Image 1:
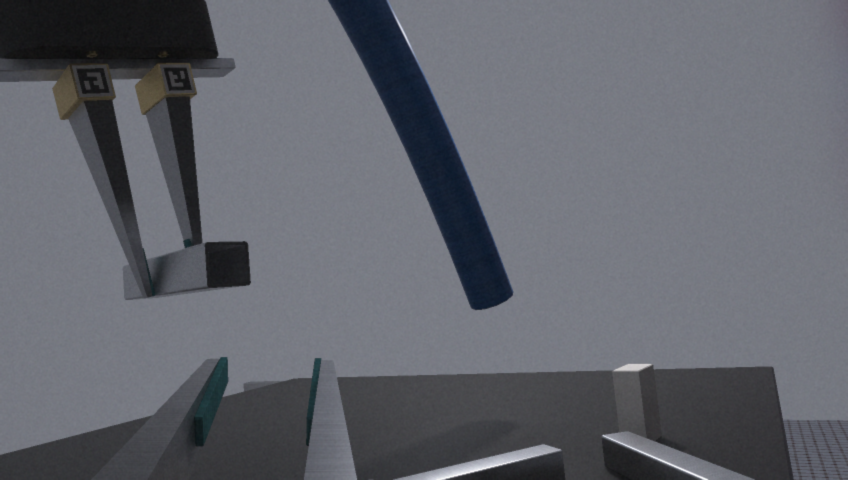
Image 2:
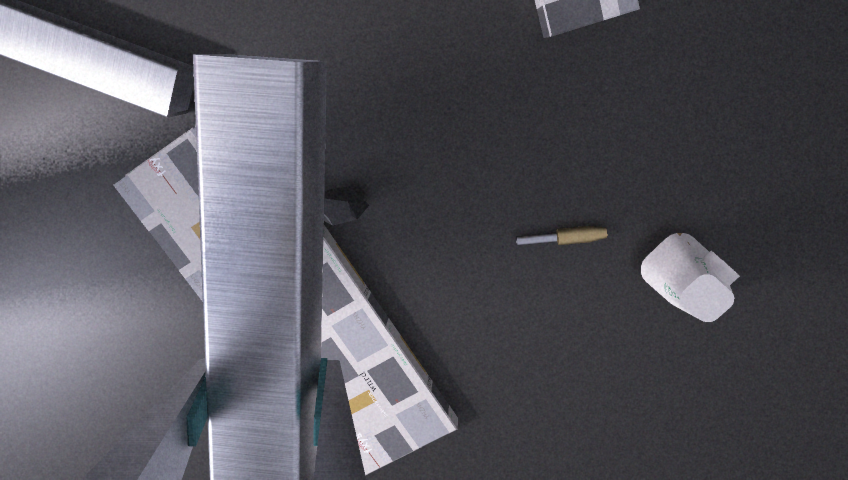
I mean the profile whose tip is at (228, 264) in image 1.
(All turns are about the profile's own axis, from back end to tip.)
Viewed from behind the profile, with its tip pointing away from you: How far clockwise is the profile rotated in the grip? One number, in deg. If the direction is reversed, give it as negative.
-10
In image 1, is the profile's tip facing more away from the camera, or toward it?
Toward
